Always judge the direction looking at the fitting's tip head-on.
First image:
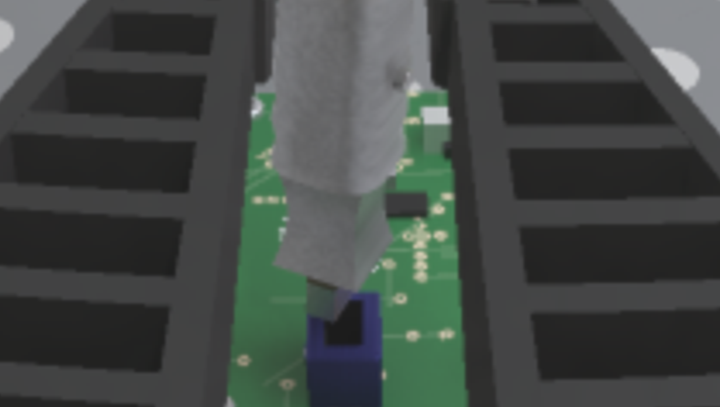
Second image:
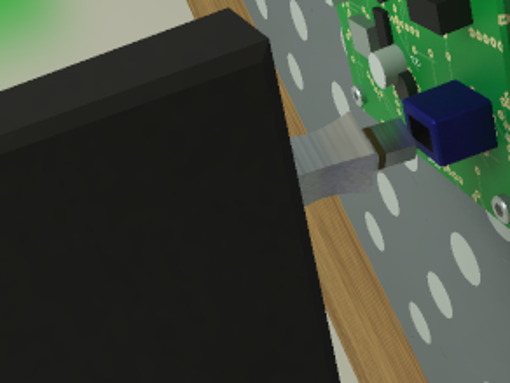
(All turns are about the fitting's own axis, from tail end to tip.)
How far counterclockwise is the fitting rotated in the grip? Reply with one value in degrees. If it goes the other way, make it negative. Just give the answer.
+24

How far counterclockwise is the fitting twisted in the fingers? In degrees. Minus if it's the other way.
+24
